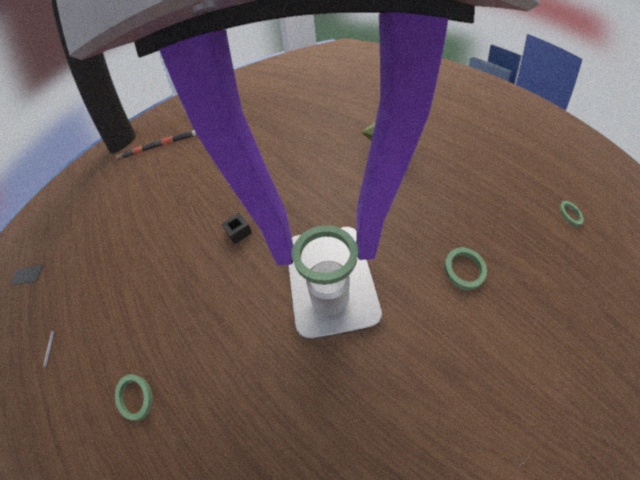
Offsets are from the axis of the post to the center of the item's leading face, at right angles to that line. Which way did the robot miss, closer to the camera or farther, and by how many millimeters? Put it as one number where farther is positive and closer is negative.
+5.4 mm

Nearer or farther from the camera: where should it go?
nearer

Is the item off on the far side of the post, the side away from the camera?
Yes
